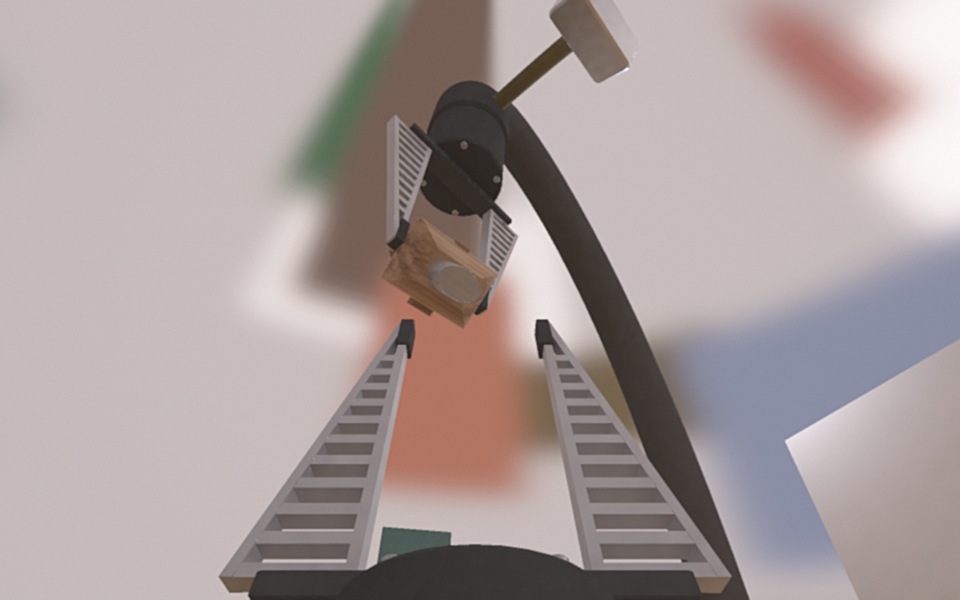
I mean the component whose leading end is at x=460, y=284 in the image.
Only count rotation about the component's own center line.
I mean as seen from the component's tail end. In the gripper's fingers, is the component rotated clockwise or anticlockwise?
clockwise

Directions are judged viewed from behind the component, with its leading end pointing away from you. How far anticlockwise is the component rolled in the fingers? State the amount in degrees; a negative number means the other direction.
-5

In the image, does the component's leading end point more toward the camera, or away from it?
toward
